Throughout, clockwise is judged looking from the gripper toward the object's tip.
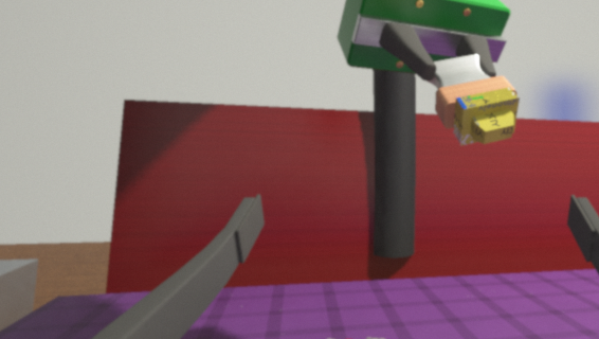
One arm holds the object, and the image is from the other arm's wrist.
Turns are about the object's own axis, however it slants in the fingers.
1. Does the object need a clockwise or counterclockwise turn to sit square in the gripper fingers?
counterclockwise
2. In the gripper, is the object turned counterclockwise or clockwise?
clockwise
